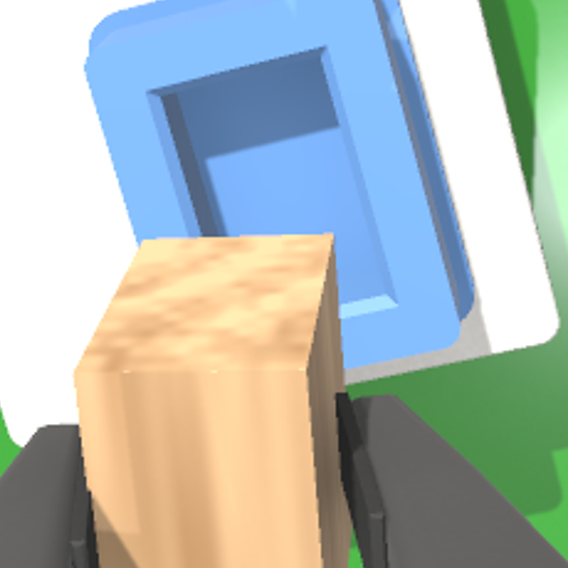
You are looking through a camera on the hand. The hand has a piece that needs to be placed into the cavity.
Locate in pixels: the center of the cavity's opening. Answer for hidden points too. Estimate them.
(272, 199)

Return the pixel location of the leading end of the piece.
(250, 376)

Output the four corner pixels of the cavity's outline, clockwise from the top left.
(158, 98), (319, 58), (385, 298), (227, 333)

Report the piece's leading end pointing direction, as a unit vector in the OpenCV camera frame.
[0.15, -0.26, 0.95]

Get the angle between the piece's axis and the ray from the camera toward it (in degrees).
28

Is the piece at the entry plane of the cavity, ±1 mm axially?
no

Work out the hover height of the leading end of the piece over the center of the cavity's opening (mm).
38.4

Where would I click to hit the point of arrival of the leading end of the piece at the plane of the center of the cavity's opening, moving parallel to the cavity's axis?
(286, 243)

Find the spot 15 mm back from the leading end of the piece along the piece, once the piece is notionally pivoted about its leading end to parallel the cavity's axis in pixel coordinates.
(230, 448)

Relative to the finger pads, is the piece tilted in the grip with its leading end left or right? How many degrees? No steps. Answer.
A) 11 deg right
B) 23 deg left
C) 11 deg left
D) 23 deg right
A

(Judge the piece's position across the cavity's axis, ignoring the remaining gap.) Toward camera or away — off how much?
4.8 mm away from the camera.

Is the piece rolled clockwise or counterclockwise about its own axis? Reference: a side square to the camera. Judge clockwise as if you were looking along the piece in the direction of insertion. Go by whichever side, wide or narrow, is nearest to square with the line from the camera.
counterclockwise

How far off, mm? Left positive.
-3.1 mm

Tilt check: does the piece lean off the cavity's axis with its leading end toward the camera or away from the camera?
toward

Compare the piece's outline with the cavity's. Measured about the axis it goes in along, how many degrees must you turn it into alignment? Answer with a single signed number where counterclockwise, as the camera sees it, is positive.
+11 degrees

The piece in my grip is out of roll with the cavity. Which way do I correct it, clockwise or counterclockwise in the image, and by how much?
Counterclockwise, by 11°.

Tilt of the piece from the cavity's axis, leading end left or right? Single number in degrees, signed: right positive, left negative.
0
